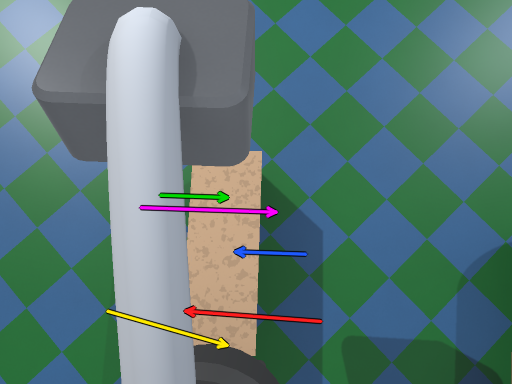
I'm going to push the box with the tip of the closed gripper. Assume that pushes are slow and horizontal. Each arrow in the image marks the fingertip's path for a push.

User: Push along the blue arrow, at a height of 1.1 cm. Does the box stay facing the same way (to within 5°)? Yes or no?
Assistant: Yes
